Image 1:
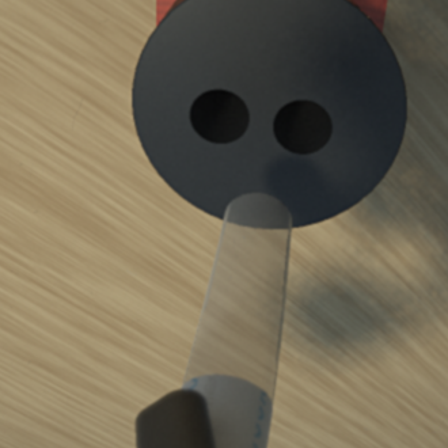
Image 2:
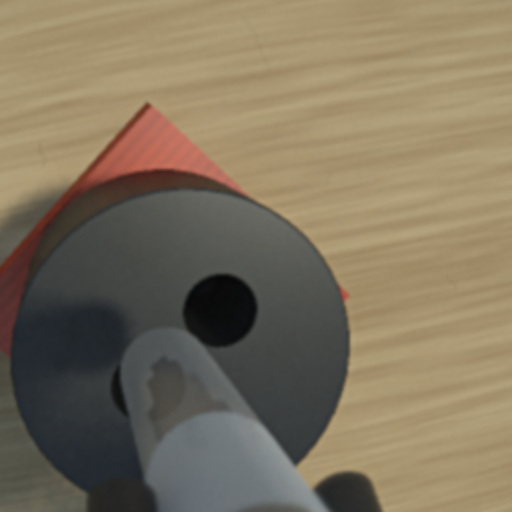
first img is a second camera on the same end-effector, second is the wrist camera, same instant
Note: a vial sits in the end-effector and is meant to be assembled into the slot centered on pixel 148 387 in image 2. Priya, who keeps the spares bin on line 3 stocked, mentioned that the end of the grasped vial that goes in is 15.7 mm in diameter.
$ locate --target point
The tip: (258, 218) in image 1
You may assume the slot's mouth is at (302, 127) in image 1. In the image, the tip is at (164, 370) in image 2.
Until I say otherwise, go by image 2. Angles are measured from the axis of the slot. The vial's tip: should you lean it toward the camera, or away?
toward
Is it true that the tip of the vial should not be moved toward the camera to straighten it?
No
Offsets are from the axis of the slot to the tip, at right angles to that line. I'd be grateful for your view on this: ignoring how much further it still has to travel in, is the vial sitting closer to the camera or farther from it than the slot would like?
closer
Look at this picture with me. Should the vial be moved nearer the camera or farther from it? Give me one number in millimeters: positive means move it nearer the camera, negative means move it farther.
-14.5 mm
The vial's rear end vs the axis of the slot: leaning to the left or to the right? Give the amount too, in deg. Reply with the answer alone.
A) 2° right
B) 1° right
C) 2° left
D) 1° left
A
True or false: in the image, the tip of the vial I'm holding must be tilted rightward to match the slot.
True
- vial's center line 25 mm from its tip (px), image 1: (246, 294)
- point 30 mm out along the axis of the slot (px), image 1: (311, 181)
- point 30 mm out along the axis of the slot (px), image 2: (162, 443)
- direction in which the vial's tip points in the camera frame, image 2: [0.00, -0.15, 0.99]
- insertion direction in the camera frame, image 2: [0.00, -0.24, 0.97]
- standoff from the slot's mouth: 32.5 mm
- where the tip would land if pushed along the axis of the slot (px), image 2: (147, 320)
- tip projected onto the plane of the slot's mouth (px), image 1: (259, 155)
